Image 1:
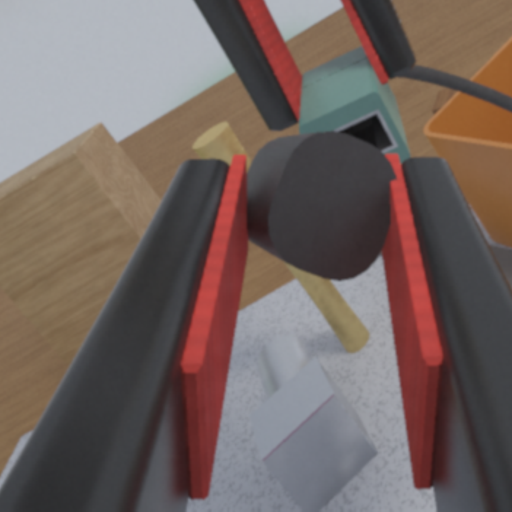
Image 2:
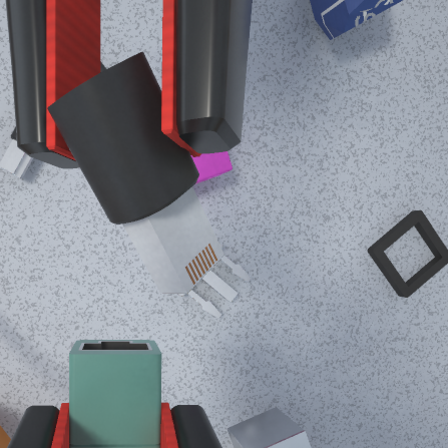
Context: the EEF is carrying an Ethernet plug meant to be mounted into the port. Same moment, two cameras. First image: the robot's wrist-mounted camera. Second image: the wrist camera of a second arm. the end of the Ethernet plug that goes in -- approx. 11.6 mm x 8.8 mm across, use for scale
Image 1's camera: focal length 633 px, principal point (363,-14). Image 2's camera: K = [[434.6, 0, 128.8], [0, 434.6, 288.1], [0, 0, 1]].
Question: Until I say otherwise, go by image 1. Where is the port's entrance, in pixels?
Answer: (355,143)
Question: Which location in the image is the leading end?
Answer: (267,190)
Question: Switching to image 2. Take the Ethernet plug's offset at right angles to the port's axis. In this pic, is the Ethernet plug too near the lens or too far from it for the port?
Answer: Too near
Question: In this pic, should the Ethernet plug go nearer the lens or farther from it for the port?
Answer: Farther
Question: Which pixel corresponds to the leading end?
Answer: (193,274)
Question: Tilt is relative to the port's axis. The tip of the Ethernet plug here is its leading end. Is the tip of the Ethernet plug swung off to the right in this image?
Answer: Yes.
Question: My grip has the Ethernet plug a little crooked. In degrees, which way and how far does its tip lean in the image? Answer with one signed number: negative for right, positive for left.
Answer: -27.0°
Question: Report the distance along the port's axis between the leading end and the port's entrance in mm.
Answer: 14 mm
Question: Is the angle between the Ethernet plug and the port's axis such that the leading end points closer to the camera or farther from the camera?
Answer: farther
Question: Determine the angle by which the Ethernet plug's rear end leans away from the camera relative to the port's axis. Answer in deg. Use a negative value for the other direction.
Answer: -23.0
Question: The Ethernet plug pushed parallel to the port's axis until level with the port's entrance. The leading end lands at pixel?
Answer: (192,352)
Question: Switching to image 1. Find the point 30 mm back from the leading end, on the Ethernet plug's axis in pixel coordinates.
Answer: (322,201)
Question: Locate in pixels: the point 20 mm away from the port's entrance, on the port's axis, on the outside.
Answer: (362,208)
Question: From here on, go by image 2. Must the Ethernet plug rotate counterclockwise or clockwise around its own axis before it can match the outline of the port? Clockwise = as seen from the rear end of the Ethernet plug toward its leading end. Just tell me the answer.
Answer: clockwise
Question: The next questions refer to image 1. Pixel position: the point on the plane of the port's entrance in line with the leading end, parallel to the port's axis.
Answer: (273,146)
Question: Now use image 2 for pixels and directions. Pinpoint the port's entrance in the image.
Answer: (115,346)
